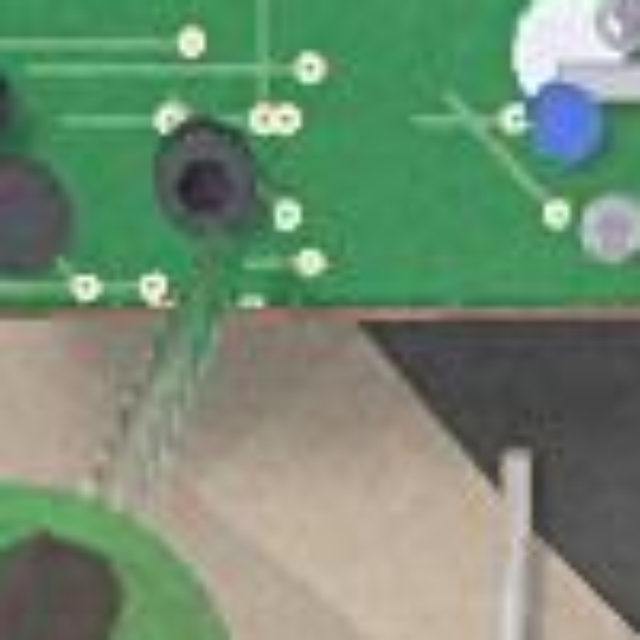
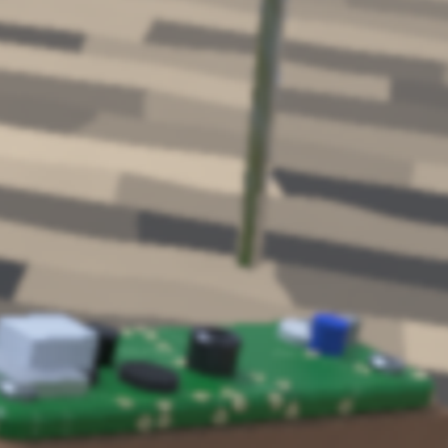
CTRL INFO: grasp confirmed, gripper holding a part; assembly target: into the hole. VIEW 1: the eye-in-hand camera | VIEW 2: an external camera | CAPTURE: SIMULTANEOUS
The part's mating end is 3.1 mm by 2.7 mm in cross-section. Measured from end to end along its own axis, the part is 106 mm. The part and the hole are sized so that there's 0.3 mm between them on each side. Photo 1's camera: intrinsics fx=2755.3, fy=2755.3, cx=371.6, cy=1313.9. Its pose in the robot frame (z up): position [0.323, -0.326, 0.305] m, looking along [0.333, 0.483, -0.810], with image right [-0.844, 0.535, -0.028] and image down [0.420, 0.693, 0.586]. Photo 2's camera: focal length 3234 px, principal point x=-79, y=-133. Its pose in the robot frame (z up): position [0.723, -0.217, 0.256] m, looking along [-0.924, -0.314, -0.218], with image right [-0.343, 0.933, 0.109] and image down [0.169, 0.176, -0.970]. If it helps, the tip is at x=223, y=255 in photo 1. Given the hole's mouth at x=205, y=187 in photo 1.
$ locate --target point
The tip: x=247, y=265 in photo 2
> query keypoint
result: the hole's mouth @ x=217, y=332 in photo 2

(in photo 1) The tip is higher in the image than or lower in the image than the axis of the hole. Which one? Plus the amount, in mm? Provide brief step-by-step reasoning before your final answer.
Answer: Tip at x=223, y=255, hole at x=205, y=187
Gap along the axis ≈ 9.1 mm
Pushed straight in, it lands at x=220, y=216
Its miss has a component of 29.2 px down in the image
Scale that way ≈ 16.33 px/mm
Offset = 29.2 / 16.33 = 1.8 mm
=> Lower, 1.8 mm
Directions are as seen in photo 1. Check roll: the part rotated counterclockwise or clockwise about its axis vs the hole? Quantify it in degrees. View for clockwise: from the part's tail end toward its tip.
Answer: Can't tell exactly from this view: probably between 16° clockwise and 15° counterclockwise. I'd look again from closer, or from another side.
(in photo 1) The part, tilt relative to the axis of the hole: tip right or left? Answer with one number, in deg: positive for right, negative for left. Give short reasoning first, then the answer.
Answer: Tip at x=223, y=255
50 mm back along its center line: x=96, y=543
If it were straight, that would be at x=248, y=548
The difference has a component of 151.4 px left
At about 21.32 px/mm, that's 151.4 / 21.32 = 7.1 mm
Its tail end leans asin(7.1 / 50) = 8° that way, so its tip points right
=> +8
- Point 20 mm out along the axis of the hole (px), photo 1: x=211, y=275
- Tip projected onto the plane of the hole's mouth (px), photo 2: x=232, y=337
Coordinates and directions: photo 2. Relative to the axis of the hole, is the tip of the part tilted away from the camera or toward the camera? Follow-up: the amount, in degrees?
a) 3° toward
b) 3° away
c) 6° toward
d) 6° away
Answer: d
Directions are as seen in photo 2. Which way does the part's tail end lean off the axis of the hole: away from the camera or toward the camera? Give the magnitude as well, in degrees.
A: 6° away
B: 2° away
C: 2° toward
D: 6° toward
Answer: D
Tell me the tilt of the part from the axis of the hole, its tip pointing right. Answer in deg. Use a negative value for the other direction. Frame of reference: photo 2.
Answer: +6
